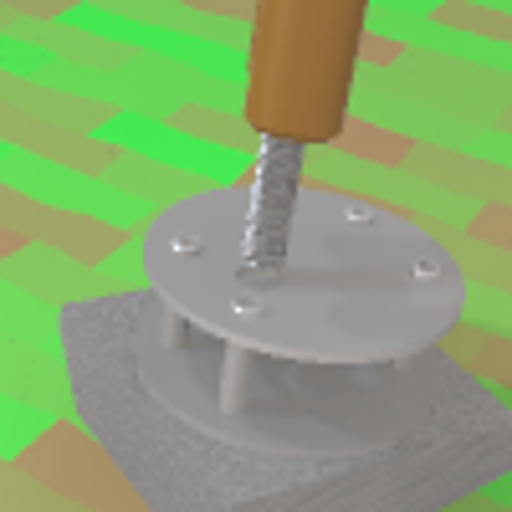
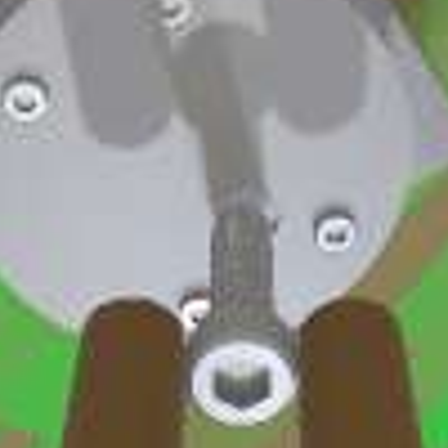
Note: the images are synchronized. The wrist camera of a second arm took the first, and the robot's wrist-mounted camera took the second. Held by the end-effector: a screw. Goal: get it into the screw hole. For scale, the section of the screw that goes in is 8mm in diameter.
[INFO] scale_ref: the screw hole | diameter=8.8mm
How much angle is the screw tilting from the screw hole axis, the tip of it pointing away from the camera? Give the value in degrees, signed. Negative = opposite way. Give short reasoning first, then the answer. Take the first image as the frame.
Tip at (262, 261)
20 mm back along its center line: (281, 157)
If it were straight, that would be at (279, 161)
The difference has a component of 4.0 px away from the camera
At about 2.52 px/mm, that's 4.0 / 2.52 = 1.6 mm
Its rear end leans asin(1.6 / 20) = 5° that way, so its tip points toward the camera
Final answer: -5
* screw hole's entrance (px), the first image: (260, 277)
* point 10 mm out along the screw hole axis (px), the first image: (268, 228)
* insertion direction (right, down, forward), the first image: [-0.16, 0.84, 0.52]
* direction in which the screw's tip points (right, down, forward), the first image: [-0.18, 0.88, 0.45]
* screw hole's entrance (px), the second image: (246, 218)
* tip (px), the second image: (241, 229)
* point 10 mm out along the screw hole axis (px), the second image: (252, 256)
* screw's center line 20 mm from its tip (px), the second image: (241, 308)
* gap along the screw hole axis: 2.9 mm
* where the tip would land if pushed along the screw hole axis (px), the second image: (240, 218)
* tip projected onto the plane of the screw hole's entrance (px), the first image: (260, 275)
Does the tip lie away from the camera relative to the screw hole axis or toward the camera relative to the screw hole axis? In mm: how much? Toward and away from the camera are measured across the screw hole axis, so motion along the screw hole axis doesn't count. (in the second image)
0.1 mm toward
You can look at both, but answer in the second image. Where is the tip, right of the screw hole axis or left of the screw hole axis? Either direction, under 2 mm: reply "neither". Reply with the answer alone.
neither
